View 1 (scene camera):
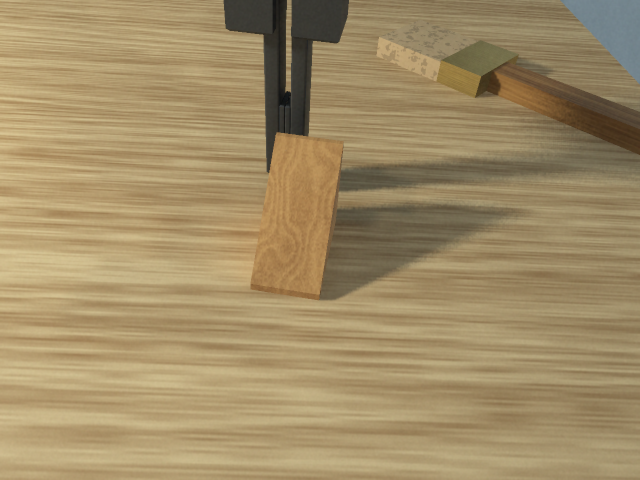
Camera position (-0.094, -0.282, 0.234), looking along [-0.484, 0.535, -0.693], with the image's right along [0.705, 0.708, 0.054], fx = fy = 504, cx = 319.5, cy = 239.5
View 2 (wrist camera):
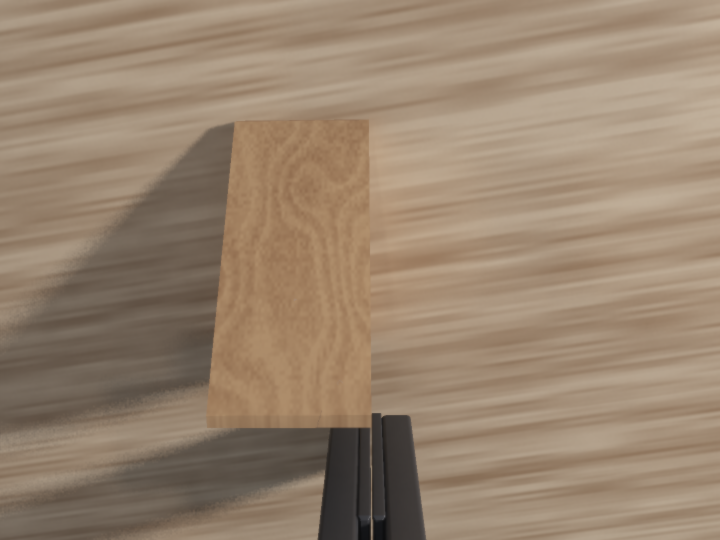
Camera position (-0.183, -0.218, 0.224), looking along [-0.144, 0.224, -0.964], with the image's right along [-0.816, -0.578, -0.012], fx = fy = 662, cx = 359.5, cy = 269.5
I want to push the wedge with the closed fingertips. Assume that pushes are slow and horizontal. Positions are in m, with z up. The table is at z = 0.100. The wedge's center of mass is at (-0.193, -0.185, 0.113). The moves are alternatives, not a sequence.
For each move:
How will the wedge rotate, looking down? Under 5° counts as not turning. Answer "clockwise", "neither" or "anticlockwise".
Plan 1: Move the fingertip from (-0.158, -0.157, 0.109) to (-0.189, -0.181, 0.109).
neither
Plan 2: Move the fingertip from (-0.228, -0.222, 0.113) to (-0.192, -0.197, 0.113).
anticlockwise
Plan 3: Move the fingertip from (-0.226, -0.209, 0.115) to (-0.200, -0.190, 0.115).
neither
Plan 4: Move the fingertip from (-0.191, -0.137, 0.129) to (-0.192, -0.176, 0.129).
neither
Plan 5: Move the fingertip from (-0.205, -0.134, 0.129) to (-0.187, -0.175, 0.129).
clockwise
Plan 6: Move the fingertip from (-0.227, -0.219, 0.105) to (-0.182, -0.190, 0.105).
anticlockwise
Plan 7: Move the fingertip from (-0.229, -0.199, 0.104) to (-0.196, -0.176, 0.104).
clockwise
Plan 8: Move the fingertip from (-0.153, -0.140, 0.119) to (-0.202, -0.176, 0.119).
anticlockwise
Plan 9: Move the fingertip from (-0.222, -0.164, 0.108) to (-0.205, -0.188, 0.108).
anticlockwise
